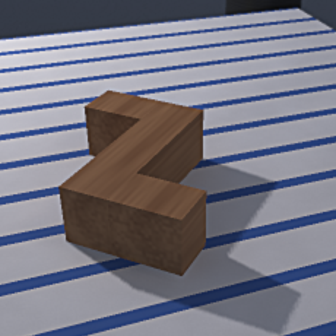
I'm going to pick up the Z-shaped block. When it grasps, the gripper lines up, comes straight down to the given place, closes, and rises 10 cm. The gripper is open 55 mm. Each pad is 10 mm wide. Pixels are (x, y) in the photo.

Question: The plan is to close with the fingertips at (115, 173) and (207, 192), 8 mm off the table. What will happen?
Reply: It's held firmly, and lifts cleanly.
